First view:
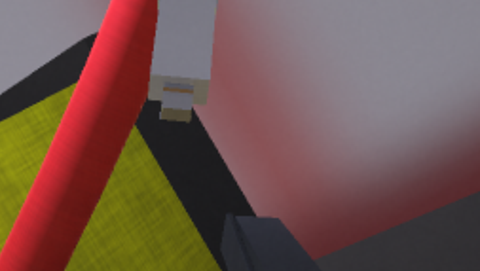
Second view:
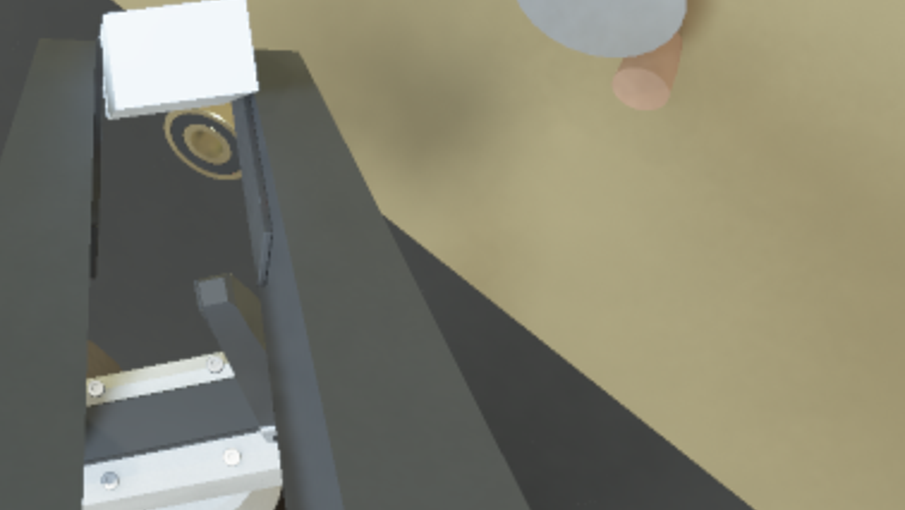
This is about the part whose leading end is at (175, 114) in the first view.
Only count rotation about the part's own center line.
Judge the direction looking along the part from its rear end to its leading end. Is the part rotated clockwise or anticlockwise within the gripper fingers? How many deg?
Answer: 10 degrees anticlockwise
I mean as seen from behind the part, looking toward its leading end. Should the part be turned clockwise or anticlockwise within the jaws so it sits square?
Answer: Clockwise
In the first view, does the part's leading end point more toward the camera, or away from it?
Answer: Toward
